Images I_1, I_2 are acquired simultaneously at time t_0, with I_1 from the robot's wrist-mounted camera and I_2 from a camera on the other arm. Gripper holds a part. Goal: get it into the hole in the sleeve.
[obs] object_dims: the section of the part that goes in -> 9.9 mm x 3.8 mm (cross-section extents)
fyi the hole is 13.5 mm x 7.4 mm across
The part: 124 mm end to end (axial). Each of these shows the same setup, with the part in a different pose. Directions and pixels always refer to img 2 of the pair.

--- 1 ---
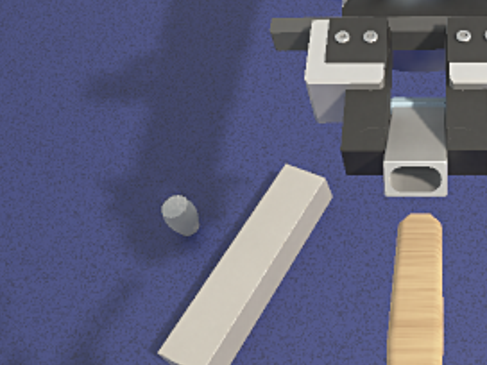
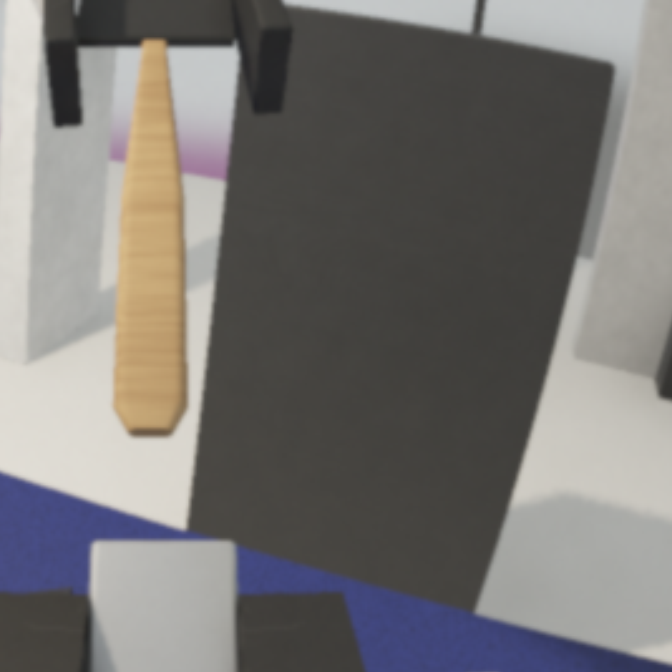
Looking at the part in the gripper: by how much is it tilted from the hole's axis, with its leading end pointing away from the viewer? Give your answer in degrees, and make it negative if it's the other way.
0.0
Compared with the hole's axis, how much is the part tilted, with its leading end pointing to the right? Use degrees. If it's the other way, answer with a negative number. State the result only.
0.0
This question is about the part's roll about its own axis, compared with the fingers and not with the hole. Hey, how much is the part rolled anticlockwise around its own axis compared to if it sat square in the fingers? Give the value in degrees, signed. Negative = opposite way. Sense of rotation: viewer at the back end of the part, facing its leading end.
0.2
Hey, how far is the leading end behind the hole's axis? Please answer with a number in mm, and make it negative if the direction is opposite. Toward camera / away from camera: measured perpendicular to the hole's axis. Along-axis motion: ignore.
1
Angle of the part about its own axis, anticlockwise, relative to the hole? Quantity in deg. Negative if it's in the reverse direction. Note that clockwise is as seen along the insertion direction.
0.0
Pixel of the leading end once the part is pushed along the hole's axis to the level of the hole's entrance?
[149, 560]
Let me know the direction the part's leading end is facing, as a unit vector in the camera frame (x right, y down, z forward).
[0.00, 0.80, -0.60]

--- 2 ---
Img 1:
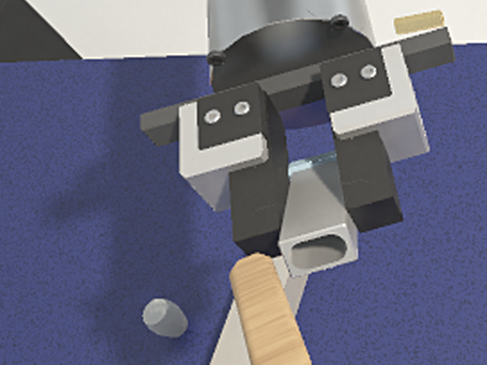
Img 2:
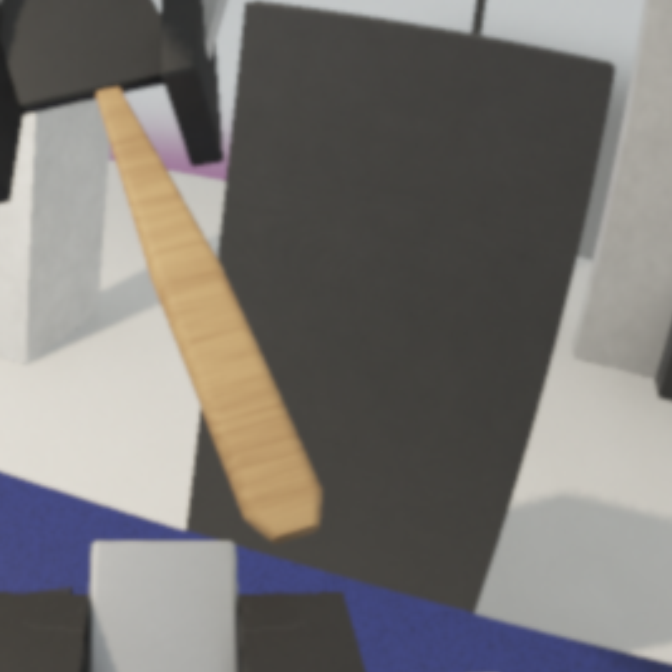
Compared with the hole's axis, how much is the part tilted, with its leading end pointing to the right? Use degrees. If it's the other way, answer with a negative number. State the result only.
16.8
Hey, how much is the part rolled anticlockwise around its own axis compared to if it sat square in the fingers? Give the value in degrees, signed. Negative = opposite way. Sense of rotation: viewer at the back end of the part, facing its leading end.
13.3
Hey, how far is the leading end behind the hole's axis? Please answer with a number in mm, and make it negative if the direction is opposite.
-2
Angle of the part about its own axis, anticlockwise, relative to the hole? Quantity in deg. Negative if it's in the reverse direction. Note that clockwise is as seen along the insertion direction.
-1.7
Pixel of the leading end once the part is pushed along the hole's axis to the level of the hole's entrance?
[296, 544]
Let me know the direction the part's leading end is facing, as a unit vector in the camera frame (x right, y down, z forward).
[0.29, 0.76, -0.58]

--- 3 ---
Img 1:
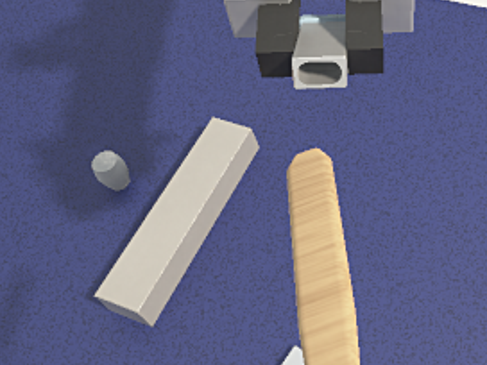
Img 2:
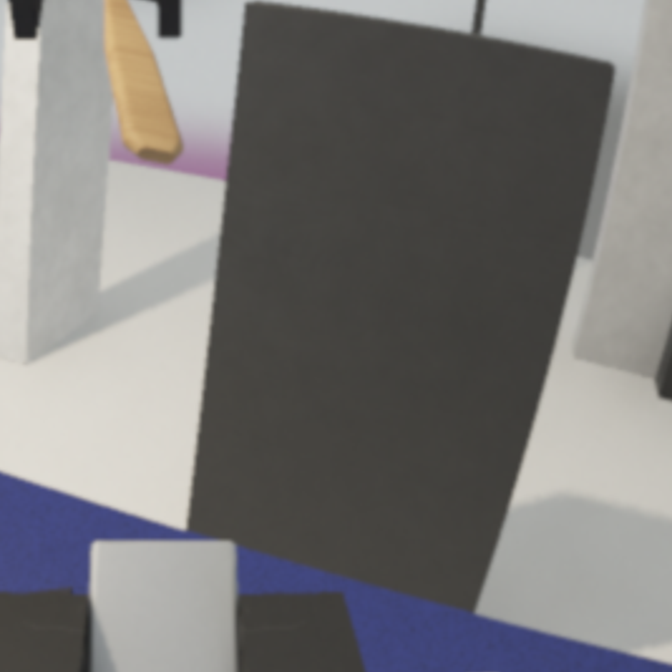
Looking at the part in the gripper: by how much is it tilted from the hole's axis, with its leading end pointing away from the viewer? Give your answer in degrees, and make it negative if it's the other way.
-13.4
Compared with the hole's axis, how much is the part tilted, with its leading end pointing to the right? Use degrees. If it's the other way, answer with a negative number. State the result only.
7.1
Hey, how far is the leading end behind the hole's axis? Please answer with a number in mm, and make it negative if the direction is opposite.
-6
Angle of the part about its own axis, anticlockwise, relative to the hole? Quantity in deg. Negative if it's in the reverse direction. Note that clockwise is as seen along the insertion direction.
17.0
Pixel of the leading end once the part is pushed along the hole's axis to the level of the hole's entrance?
[153, 538]
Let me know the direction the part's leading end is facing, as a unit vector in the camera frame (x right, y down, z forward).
[0.13, 0.64, -0.76]

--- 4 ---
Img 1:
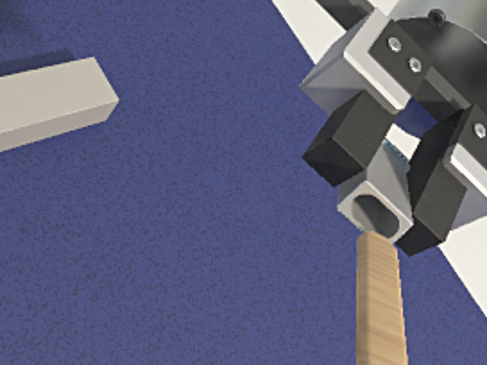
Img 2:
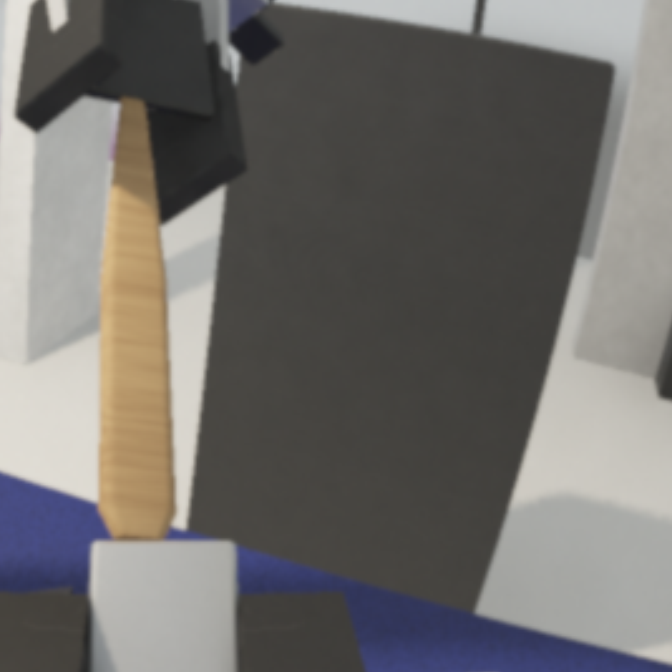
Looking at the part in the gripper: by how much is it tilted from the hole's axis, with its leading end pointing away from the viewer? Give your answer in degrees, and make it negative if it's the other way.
-0.8
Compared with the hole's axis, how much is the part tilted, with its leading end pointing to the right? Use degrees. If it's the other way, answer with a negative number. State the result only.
1.7
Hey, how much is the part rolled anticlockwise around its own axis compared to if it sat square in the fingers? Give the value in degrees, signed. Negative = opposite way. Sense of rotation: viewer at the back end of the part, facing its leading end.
-31.7
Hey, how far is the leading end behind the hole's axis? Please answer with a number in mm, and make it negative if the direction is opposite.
2
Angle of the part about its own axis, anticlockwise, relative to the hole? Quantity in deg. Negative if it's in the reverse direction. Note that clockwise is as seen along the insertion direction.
15.9
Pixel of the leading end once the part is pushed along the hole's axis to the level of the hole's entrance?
[138, 566]
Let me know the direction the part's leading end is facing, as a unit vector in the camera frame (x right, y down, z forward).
[0.03, 0.79, -0.61]

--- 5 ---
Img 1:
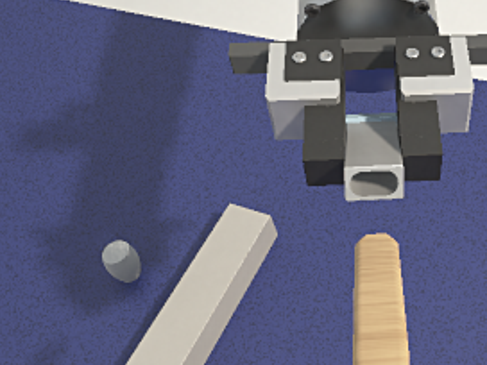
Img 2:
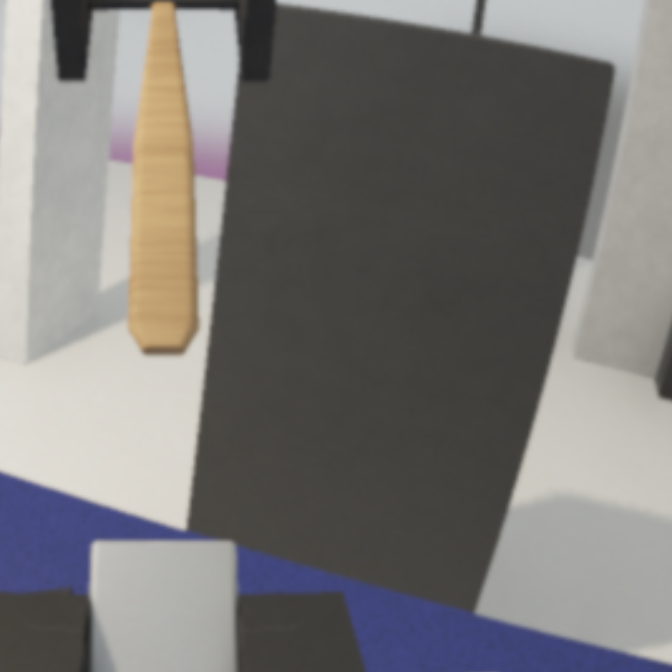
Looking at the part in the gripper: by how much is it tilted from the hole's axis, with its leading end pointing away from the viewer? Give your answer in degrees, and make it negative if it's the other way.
0.0
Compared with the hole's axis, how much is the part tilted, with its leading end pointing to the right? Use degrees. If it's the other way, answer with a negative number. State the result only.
0.0
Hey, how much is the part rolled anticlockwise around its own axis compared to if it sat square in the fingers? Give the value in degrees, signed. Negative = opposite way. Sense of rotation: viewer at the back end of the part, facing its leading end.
0.0
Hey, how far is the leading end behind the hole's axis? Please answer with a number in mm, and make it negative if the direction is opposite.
0
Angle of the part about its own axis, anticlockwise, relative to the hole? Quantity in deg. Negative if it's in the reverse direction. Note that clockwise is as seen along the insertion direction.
0.0
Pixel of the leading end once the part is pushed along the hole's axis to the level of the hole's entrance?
[163, 558]
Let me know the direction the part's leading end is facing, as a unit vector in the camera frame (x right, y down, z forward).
[0.00, 0.80, -0.60]

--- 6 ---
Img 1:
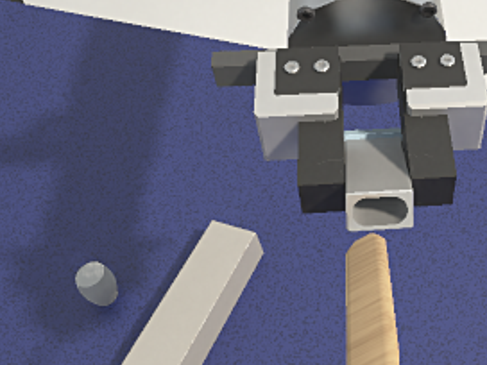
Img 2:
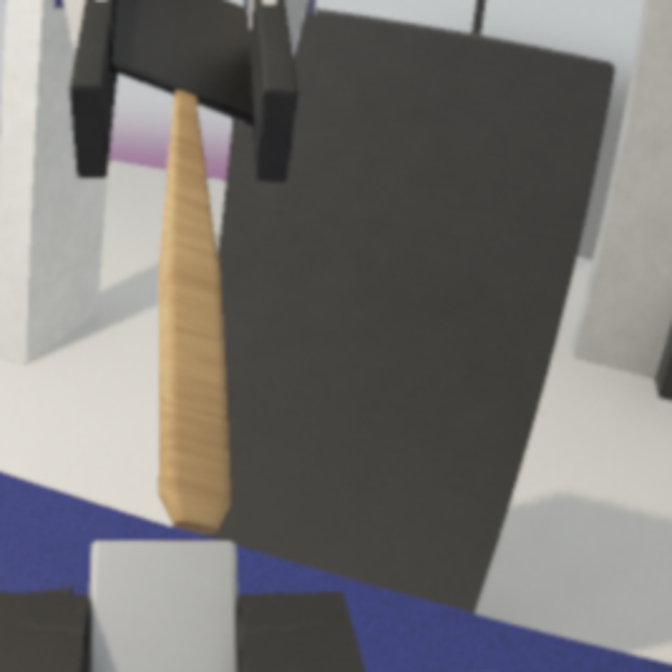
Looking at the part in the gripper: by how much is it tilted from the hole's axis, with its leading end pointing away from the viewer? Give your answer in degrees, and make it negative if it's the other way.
0.0
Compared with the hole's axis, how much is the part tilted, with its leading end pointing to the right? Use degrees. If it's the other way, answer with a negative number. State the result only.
0.0
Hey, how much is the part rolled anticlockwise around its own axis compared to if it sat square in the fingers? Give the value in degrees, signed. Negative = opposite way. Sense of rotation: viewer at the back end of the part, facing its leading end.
26.4
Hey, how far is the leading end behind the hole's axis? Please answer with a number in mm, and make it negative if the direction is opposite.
4
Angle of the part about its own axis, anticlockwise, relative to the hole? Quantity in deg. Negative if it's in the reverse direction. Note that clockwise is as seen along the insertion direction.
26.4
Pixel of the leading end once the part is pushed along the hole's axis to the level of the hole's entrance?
[195, 572]
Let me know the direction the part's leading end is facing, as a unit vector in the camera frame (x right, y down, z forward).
[0.00, 0.80, -0.60]
